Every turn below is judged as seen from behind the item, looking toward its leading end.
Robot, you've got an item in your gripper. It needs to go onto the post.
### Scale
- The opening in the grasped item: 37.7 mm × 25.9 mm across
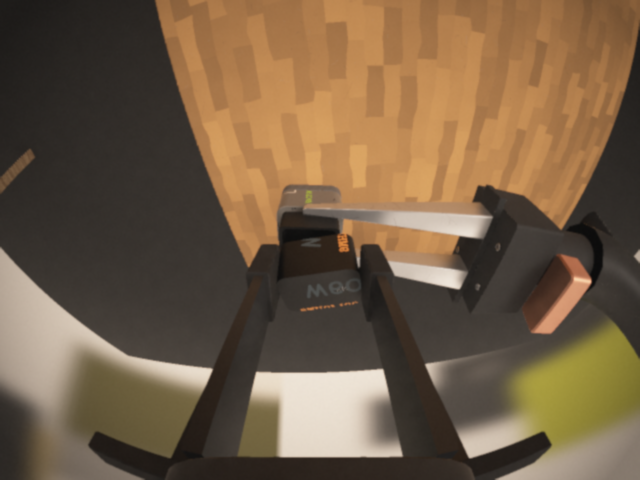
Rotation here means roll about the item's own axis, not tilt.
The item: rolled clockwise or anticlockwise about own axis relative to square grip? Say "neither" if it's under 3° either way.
Anticlockwise
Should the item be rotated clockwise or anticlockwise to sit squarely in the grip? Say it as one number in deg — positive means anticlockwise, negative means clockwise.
-10
